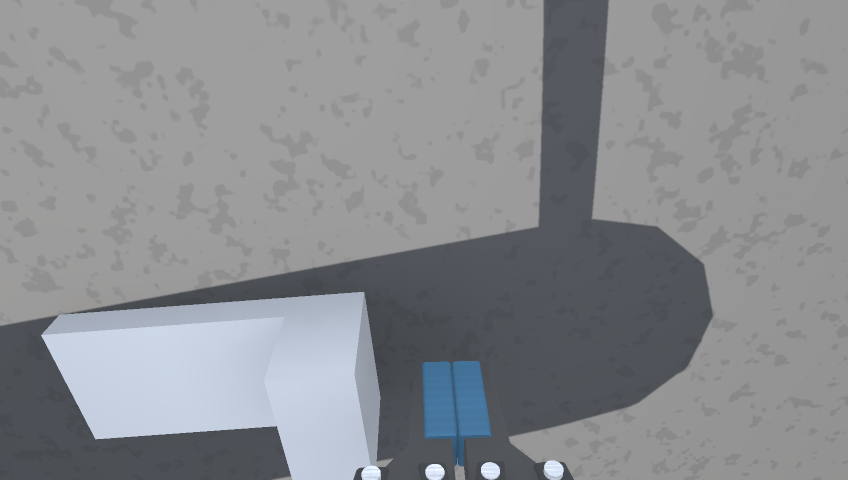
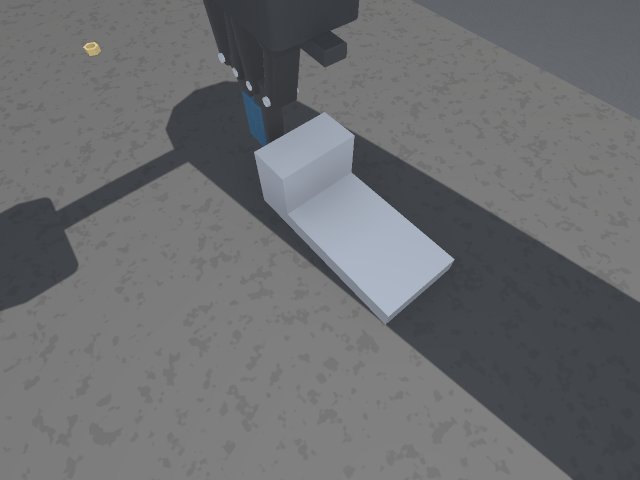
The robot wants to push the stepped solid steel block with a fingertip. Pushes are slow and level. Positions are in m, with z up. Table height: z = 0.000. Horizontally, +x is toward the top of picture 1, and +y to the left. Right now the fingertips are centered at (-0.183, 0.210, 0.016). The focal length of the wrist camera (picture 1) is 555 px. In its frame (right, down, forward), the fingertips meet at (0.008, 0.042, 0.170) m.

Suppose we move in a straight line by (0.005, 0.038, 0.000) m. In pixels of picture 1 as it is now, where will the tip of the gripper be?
(323, 365)

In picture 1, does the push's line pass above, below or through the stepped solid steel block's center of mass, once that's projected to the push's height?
Above it

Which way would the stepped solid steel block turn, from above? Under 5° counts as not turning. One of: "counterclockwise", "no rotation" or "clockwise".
counterclockwise

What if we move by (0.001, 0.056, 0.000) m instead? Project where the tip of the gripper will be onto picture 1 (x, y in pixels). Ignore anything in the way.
(267, 376)

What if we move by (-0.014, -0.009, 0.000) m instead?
(477, 408)

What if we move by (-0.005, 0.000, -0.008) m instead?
(448, 370)

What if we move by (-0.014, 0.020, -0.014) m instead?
(389, 378)

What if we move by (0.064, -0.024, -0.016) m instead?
(538, 158)
